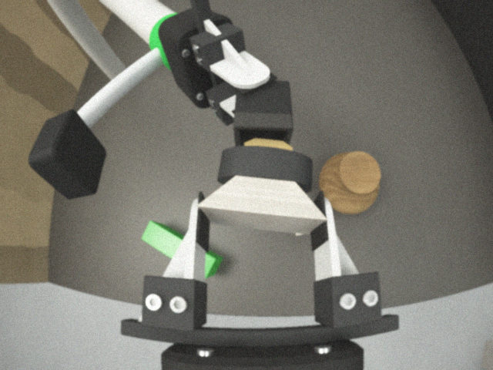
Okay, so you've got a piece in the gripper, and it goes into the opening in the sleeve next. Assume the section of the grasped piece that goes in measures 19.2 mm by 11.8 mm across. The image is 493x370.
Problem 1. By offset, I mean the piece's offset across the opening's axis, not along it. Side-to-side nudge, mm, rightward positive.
-2.6 mm
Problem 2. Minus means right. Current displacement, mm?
-2.6 mm
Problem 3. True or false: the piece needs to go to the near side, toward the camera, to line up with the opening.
False
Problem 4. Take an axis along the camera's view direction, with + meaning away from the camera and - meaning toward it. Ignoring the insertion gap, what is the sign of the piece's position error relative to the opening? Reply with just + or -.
-
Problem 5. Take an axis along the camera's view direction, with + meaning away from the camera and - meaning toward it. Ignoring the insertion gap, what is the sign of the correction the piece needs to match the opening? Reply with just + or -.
+
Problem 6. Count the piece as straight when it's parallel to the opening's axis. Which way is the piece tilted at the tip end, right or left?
Right
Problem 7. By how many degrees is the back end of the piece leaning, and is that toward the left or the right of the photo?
5°, toward the left.
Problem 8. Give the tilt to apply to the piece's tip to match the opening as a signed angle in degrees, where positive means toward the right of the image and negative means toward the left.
-5°
